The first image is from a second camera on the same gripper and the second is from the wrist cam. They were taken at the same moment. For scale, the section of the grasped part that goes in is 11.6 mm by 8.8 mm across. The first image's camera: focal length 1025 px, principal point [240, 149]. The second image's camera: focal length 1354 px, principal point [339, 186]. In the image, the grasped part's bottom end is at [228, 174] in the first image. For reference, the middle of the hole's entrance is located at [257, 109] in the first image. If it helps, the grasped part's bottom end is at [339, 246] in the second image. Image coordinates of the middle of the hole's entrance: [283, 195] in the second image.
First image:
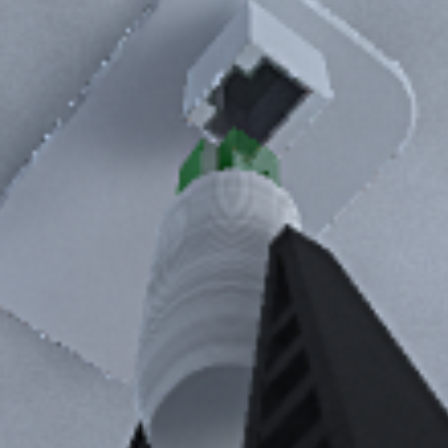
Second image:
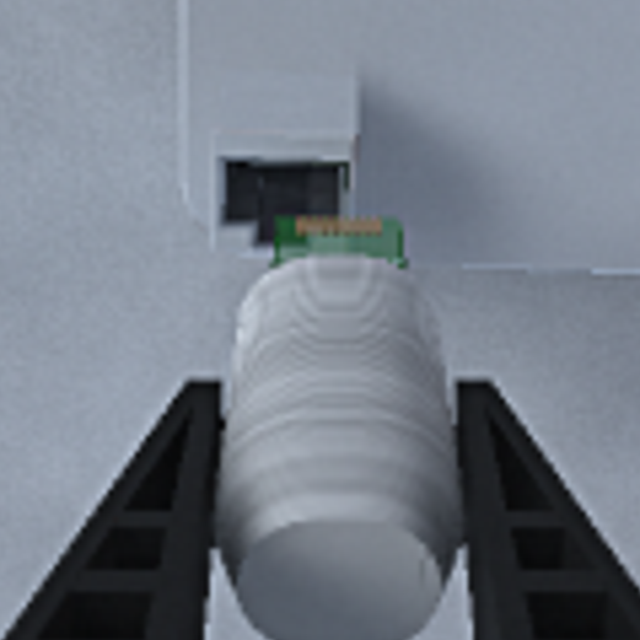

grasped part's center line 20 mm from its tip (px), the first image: [226, 257]
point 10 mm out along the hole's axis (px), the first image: [258, 140]
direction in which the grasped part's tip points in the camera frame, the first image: [0.00, -0.42, 0.91]
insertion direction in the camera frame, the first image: [0.00, -0.42, 0.91]
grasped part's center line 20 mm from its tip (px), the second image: [339, 360]
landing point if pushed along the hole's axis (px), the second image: [339, 199]
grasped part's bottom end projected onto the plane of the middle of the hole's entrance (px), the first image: [229, 139]

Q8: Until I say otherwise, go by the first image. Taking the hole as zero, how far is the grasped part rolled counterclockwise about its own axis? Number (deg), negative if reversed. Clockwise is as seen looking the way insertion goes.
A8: 2.7

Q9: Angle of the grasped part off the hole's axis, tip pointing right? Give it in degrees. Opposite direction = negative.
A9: 0.0

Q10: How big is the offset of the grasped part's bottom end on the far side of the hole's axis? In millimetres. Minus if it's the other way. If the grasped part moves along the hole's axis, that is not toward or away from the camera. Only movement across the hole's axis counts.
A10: 4.3

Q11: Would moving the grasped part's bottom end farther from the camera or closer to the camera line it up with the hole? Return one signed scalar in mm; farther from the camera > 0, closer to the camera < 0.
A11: -4.3
